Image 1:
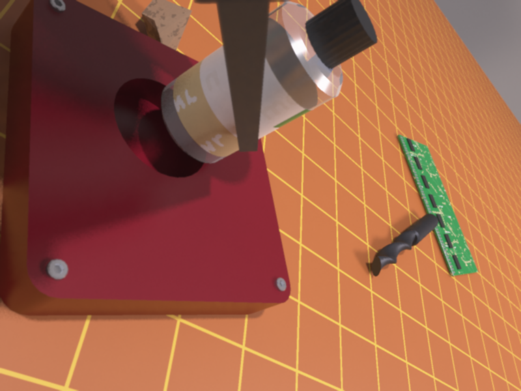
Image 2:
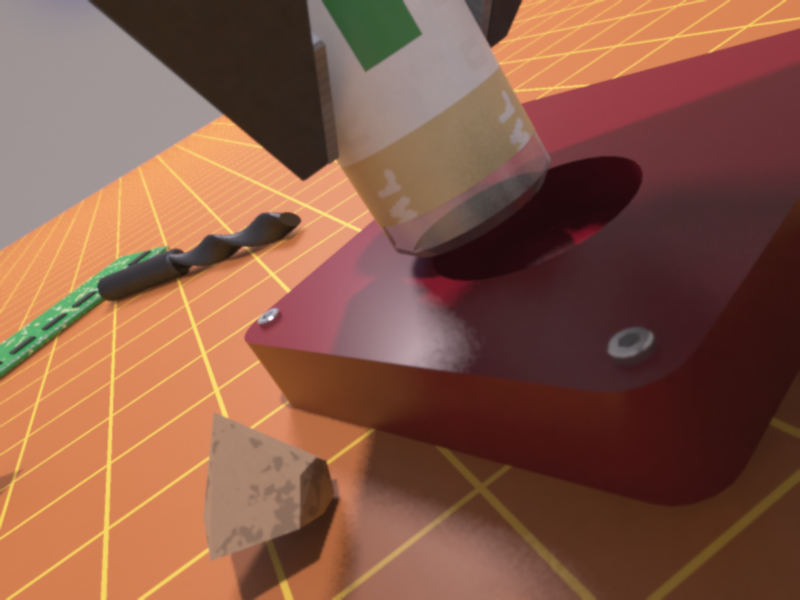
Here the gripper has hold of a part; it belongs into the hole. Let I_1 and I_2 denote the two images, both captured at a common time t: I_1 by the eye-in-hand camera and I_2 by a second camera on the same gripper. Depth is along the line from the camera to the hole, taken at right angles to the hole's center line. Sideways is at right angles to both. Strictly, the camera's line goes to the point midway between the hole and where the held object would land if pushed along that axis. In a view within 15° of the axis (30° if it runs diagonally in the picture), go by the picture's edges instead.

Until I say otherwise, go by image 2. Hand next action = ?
Swing the part's rear end 4° to the right and 5° nearer to the camera, pivoting on its leading end. Shift the part 7 mm to the right and 4 mm nearer to the camera. Then guide it straight in.

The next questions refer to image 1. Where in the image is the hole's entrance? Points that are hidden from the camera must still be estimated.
[164, 127]

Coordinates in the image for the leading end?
[190, 125]

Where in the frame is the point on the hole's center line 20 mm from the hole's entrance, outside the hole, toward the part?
[210, 89]

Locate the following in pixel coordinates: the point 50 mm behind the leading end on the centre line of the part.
[340, 32]

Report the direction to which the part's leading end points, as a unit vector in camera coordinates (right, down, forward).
[-0.78, 0.36, 0.50]

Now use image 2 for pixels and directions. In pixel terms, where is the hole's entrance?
[531, 214]

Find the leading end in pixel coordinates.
[476, 213]

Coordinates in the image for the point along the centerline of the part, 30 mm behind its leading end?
[364, 27]

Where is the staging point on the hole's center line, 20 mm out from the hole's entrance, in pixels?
[469, 84]

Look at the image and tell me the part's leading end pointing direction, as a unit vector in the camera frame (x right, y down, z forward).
[0.53, 0.79, 0.29]

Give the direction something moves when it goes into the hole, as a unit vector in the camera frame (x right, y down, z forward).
[0.47, 0.79, 0.38]

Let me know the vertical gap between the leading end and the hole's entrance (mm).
2 mm

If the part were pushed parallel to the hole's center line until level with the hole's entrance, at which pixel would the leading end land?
[483, 226]

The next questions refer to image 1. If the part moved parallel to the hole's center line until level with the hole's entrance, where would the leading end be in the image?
[185, 128]

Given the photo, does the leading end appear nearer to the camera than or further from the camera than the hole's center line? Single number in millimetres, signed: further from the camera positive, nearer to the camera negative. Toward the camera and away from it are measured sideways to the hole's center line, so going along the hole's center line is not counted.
7

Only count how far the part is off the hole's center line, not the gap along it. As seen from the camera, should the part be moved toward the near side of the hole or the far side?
near
